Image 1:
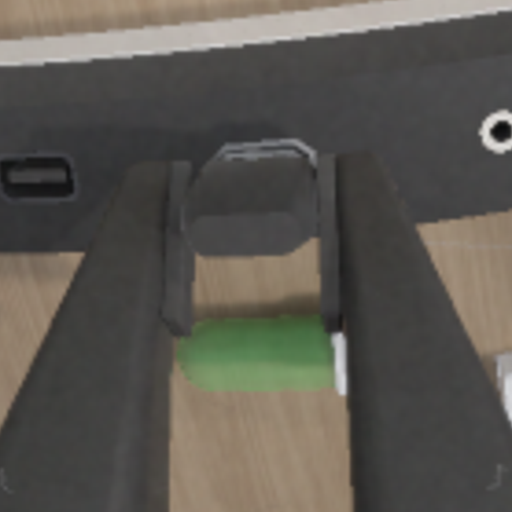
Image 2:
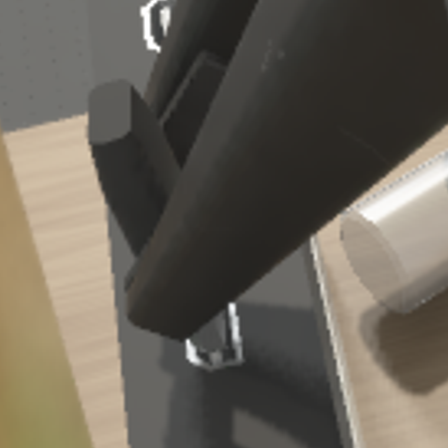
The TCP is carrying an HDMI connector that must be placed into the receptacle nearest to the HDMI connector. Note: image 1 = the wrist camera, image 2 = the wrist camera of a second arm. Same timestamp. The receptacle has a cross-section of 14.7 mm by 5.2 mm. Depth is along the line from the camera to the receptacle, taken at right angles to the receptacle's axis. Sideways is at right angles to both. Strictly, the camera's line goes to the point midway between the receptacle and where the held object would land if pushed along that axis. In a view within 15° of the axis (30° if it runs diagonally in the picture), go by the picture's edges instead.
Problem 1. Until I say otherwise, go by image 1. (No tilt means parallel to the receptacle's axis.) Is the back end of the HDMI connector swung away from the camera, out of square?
No
